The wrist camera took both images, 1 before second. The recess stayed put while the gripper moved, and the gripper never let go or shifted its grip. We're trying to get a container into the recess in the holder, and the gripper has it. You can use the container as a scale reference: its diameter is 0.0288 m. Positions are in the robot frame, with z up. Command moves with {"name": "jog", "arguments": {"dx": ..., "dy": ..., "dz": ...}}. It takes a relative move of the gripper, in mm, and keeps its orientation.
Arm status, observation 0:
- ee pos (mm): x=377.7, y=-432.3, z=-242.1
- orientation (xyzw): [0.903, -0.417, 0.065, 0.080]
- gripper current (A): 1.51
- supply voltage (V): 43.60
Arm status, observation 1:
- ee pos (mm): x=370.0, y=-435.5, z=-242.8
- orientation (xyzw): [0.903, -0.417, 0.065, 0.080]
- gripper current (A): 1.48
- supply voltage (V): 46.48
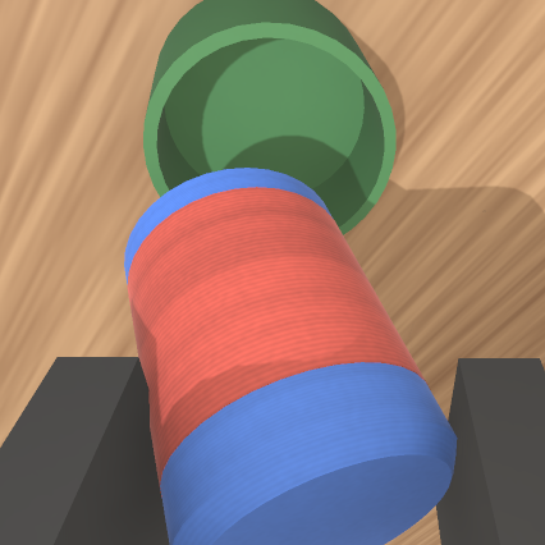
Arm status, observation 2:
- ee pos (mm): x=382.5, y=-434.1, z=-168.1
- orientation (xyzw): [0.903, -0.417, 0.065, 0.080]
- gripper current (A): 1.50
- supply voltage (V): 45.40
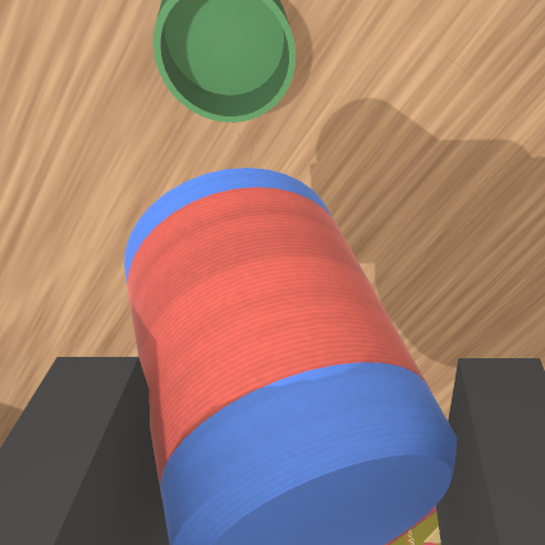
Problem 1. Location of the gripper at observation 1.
x=370.0, y=-435.5, z=-242.8

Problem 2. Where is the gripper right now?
x=382.5, y=-434.1, z=-168.1

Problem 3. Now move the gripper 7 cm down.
{"name": "jog", "arguments": {"dx": 0.0, "dy": 0.0, "dz": -70.0}}
